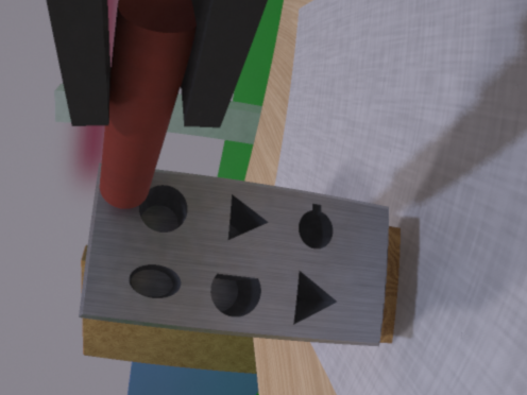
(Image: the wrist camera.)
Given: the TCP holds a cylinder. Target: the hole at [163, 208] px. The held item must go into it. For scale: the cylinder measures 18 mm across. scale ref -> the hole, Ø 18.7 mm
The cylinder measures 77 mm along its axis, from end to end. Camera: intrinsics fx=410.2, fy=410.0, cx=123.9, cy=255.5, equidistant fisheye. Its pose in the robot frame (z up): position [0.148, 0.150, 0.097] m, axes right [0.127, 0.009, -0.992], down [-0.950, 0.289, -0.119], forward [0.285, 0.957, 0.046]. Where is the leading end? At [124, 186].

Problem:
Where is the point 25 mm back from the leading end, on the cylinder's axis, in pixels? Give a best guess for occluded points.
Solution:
[132, 146]

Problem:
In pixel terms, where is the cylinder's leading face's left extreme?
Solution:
[99, 185]

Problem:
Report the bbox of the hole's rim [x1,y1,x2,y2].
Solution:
[139, 184, 187, 232]

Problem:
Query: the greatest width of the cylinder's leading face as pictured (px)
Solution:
49

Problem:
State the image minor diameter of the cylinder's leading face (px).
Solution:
42

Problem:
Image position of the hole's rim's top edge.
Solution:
[163, 184]

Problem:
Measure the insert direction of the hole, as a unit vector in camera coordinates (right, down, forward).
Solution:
[0.04, 0.08, 1.00]

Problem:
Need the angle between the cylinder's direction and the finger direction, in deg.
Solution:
8.4

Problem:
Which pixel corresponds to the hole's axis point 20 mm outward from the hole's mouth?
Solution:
[166, 196]

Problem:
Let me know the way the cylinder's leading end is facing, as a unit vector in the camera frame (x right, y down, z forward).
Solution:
[-0.10, 0.36, 0.93]

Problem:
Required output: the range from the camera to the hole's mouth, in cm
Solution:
15.8 cm

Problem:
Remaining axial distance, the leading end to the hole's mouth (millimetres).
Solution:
Hard to tell when looking along the axis: roughly 1 to 18 mm. A side view would help.

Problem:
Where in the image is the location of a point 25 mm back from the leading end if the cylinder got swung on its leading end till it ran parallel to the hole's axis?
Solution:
[121, 166]

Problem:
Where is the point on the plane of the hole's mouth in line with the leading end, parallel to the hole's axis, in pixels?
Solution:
[125, 193]

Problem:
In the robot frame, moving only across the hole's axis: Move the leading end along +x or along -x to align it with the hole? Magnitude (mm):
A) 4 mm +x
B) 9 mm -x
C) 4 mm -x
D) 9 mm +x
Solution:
C

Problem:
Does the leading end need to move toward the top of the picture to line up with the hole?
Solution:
no

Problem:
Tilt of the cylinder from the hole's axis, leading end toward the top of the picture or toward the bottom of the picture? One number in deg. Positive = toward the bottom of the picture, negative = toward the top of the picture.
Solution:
16.0

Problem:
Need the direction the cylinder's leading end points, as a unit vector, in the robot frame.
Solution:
[-0.09, 0.99, 0.10]

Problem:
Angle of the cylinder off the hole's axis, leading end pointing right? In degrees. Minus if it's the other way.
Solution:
-7.6

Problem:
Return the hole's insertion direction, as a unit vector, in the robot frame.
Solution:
[0.21, 0.98, 0.00]
